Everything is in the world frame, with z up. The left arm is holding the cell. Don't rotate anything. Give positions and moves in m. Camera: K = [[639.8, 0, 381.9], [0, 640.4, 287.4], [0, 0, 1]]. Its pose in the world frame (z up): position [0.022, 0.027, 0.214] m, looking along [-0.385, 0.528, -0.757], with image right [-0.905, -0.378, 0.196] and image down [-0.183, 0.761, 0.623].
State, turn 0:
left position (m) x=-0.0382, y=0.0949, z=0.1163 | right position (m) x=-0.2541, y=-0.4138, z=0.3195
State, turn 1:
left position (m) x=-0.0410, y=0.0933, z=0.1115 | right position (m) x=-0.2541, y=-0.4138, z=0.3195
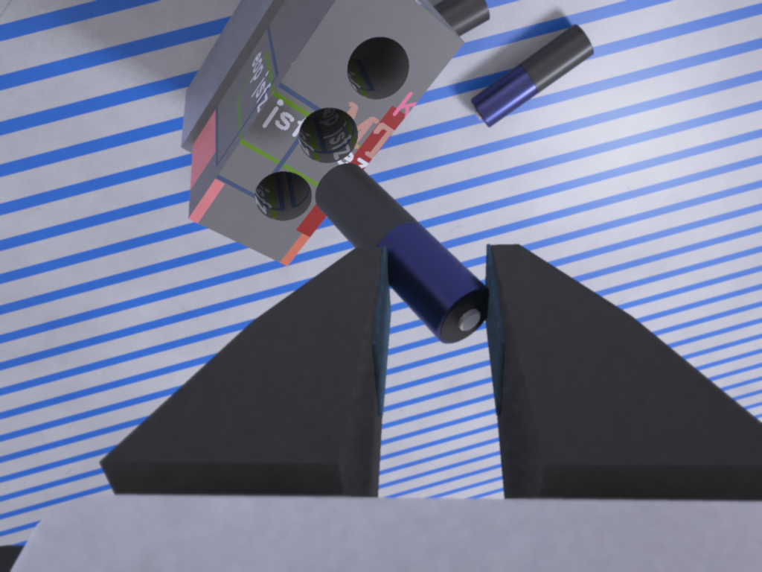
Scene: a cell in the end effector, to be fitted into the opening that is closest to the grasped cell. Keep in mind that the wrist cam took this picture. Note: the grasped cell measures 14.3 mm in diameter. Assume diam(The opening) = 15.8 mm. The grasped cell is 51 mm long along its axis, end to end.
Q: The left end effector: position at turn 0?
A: x=-0.0382, y=0.0949, z=0.1163

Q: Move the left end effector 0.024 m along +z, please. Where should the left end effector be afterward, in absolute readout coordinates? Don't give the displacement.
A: x=-0.0410, y=0.0933, z=0.1355
